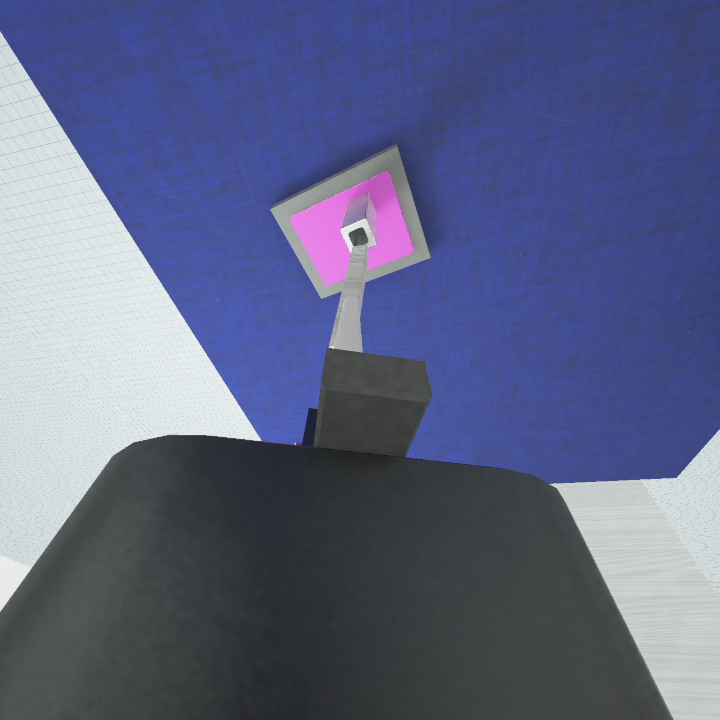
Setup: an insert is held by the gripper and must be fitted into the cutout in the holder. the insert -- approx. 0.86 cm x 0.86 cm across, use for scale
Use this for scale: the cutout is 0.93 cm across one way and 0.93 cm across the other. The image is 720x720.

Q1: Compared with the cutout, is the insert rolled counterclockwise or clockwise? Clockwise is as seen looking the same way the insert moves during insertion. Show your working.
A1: Across its tip, its midline runs from [352, 253] to [368, 252]
Matched to the cutout, that would run from [353, 255] to [367, 250]
So it's rolled about 19° clockwise
So: clockwise

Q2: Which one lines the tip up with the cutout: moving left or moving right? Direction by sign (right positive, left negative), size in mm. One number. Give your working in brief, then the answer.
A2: Tip at [360, 253], cutout at [358, 237]
Gap along the axis ≈ 4.0 mm
Pushed straight in, it lands at [360, 250]
Its miss has a component of 3.7 px right
Scale that way ≈ 1.81 px/mm
Offset = 3.7 / 1.81 = 2.0 mm
So: -2.0

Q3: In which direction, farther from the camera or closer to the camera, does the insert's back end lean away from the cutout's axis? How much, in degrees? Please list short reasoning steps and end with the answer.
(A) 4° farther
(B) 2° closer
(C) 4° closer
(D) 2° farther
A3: If it were straight, the insert would be seen about 22° from end-on
It's seen about 26° from end-on
Its back end leans 26 - 22 = 4° farther from the camera, so its tip points closer to the camera
So: A

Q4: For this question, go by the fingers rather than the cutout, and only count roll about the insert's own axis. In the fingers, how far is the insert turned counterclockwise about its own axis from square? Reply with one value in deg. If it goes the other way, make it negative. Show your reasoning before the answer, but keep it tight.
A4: Across its tip, its midline runs from [352, 253] to [368, 252]
Square in the fingers, that would run from [352, 251] to [368, 254]
So it's rolled about 14° counterclockwise
So: 14

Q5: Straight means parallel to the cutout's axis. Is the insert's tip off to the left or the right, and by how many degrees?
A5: The right, 2°

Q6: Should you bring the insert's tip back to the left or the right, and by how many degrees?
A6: The left, 2°

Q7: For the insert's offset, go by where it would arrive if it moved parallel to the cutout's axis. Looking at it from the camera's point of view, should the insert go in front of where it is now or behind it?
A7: front

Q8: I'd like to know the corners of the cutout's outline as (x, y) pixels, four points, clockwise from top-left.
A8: [347, 233], [362, 226], [369, 242], [354, 248]

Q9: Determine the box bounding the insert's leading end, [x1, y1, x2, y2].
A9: [351, 245, 368, 260]

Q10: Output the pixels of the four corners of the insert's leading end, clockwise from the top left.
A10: [351, 246], [367, 245], [368, 260], [353, 260]

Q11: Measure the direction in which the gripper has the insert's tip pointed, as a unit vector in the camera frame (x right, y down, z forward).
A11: [0.09, -0.69, 0.72]

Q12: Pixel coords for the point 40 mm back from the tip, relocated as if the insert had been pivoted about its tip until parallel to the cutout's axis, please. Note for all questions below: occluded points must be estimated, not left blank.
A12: [356, 288]
